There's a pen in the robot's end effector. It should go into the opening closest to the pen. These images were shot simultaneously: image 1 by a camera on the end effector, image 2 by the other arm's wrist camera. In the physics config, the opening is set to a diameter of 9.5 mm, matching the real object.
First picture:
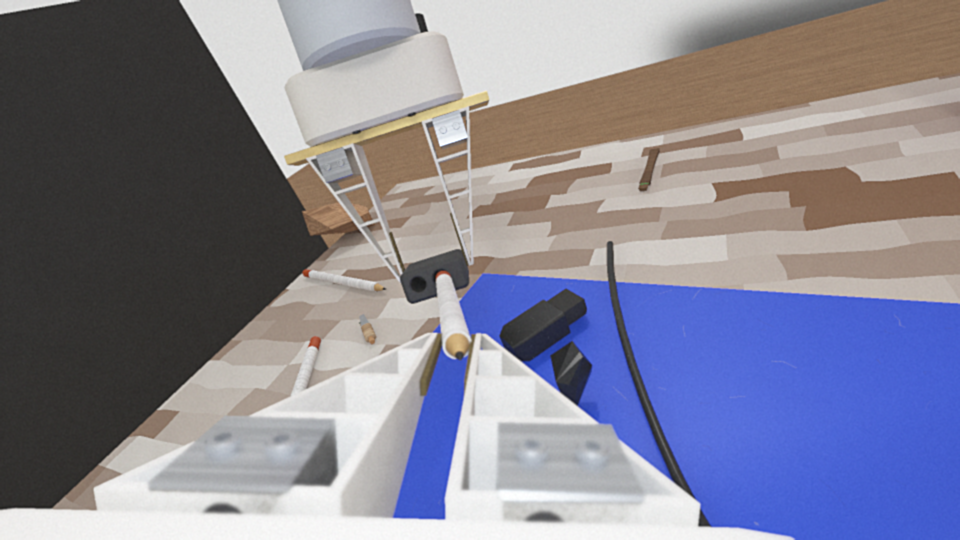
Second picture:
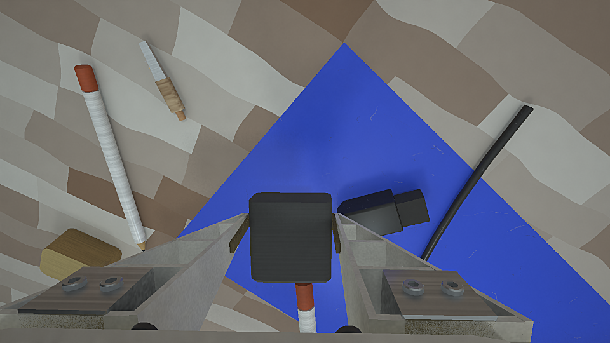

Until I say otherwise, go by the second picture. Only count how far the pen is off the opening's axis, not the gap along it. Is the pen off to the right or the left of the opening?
It's off to the right.

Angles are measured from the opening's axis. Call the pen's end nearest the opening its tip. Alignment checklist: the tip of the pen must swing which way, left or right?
right
